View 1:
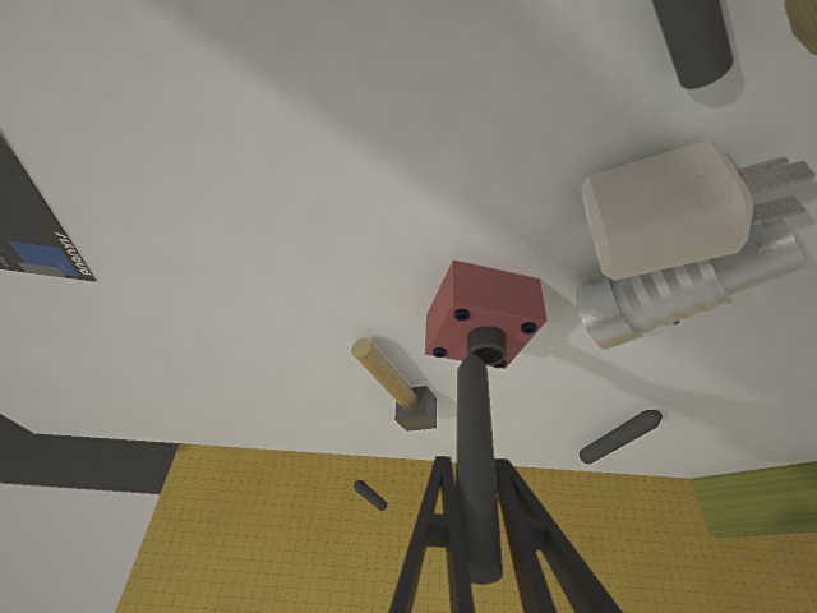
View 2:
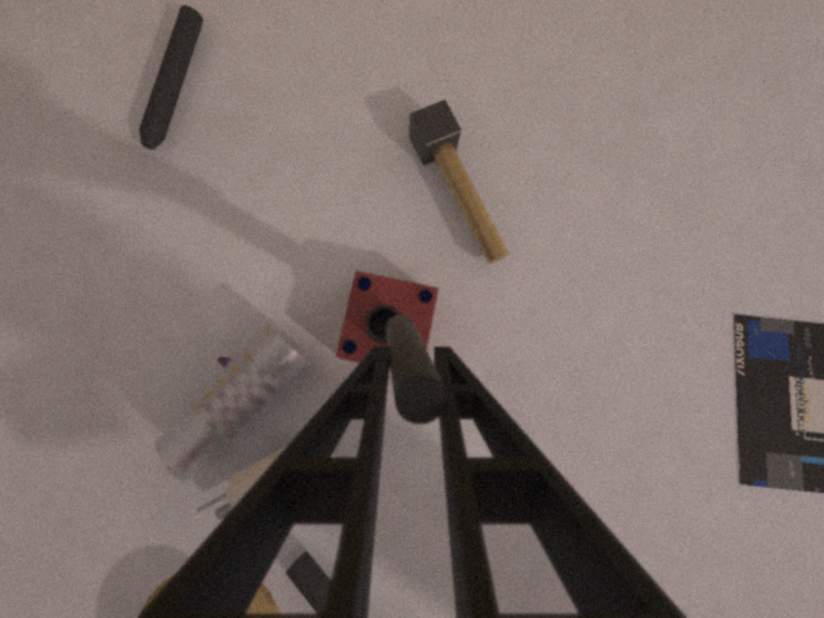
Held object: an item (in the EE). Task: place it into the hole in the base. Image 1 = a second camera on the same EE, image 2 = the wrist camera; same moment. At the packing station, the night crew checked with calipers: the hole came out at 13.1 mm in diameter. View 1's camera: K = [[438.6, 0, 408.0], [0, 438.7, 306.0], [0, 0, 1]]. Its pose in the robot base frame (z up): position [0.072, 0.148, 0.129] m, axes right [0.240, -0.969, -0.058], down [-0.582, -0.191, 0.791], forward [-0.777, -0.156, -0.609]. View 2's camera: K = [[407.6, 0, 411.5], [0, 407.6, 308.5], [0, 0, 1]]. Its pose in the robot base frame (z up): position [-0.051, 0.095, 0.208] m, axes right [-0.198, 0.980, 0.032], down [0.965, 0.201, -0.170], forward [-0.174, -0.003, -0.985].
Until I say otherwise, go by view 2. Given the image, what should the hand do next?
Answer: Swing the item's rear end 3 degrees to the left and 19 degrees toward the top of the picture, pivoting on its tip. Move the item 6.8 mm to the left and 1.6 mm toward the top of the picture. Then push it straight in.
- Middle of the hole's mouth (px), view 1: [487, 355]
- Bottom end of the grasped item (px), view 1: [472, 360]
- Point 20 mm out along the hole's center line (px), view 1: [490, 400]
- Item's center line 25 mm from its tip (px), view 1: [473, 404]
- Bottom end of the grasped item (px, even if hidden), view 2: [399, 325]
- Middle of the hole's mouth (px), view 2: [383, 322]
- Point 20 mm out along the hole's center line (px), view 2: [381, 315]
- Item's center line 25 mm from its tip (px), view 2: [403, 339]
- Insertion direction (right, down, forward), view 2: [-0.03, 0.17, 0.98]
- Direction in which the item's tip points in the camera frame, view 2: [-0.09, -0.16, 0.98]
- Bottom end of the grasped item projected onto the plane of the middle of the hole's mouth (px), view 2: [399, 326]
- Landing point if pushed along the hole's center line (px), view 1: [471, 352]
